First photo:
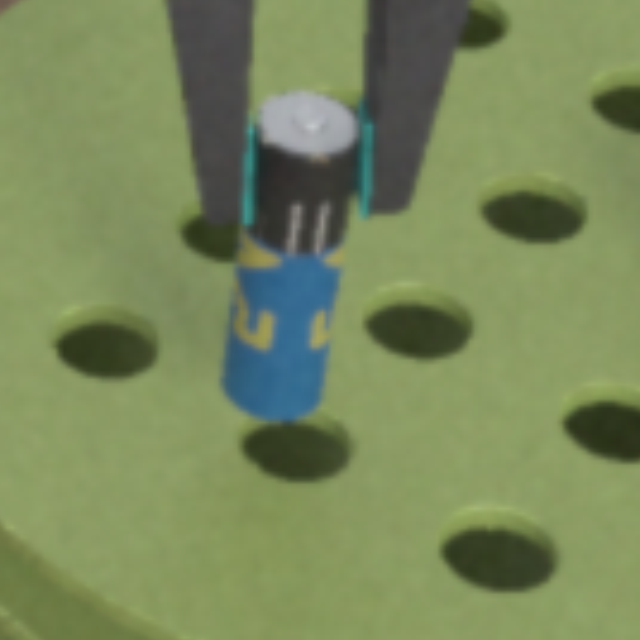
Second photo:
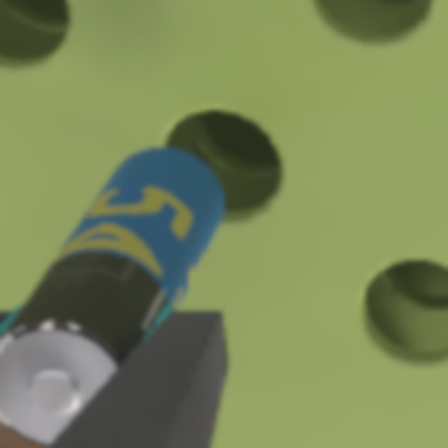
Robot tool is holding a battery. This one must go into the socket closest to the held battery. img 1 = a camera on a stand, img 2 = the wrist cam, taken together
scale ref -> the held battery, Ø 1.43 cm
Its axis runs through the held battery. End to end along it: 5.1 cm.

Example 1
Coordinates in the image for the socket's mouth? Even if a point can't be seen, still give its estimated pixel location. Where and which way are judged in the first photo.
(295, 440)

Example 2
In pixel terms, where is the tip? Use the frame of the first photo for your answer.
(271, 388)

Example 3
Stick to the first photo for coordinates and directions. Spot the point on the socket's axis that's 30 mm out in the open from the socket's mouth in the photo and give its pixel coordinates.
(308, 288)

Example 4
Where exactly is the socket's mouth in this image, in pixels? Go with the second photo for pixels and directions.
(219, 167)

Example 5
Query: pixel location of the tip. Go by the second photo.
(166, 199)

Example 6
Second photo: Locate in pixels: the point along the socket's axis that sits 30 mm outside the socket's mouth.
(158, 261)

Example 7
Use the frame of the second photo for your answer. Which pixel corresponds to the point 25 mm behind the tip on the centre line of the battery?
(118, 283)

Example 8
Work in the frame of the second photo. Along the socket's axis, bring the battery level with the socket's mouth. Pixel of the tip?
(188, 168)

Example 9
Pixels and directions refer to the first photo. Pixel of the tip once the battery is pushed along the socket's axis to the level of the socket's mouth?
(266, 441)

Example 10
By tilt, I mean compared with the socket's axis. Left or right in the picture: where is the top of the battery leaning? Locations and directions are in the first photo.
Right

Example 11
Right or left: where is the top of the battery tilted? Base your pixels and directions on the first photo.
right

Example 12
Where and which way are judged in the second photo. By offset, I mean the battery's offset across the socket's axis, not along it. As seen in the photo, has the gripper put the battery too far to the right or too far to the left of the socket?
It has put it too far to the left.

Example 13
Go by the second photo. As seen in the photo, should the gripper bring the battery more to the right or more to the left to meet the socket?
It should bring it more to the right.
